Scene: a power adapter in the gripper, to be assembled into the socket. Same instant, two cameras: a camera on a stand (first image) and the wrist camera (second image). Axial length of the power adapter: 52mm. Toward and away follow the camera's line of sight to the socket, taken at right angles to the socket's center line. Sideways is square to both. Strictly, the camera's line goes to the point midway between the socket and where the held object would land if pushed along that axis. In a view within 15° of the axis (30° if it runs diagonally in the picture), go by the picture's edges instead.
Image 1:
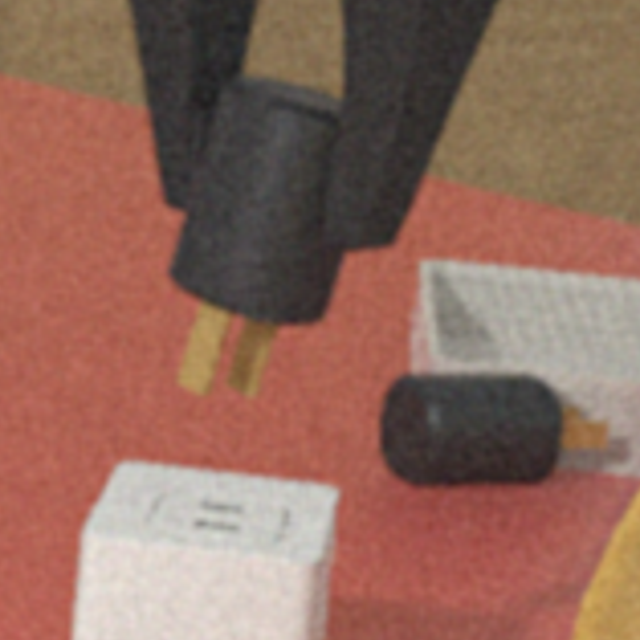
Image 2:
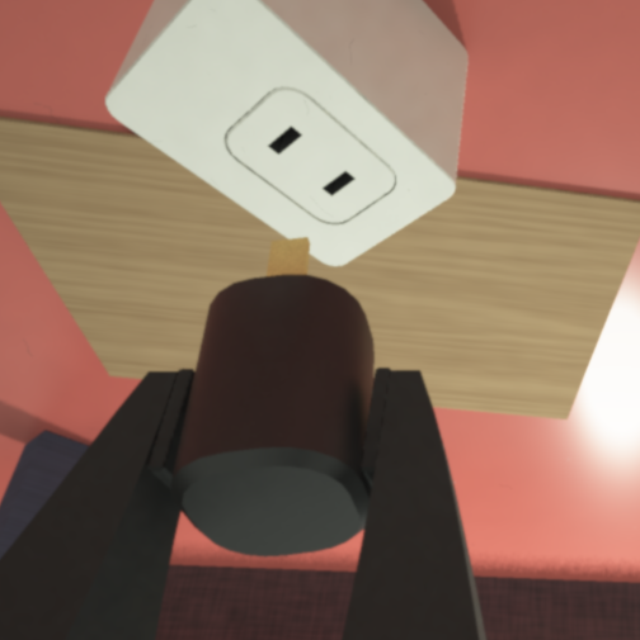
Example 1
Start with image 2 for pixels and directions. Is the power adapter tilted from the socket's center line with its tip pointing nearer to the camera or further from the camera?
Further
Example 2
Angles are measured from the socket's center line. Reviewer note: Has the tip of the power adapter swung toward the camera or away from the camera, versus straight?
The tip has swung 10.3° away from the camera.
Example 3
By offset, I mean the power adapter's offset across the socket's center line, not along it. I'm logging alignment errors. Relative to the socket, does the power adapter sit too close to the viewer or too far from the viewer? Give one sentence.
It sits too far from the viewer.
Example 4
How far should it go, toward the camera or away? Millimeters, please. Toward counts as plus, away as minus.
+4 mm
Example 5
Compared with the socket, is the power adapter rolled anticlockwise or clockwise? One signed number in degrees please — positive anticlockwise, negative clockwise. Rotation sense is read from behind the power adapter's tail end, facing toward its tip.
-35.8
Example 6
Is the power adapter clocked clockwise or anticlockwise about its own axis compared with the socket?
Clockwise
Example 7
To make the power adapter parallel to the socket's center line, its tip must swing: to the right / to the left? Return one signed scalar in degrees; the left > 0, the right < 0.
-4.4
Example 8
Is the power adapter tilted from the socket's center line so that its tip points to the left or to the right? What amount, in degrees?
Left, 4.4°
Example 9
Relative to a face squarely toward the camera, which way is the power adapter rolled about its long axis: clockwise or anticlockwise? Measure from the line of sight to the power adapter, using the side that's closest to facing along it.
Anticlockwise
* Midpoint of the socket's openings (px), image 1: (219, 516)
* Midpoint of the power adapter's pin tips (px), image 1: (216, 390)
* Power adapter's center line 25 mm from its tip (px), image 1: (260, 250)
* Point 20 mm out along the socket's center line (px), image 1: (231, 403)
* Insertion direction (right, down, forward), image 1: [-0.08, 0.97, 0.22]
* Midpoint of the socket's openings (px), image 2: (312, 162)
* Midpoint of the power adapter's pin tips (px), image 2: (301, 269)
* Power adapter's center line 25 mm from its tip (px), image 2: (290, 370)
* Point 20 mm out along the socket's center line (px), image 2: (293, 239)
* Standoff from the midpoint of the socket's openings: 2.3 cm
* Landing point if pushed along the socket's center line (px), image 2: (322, 182)
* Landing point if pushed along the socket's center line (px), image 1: (203, 520)
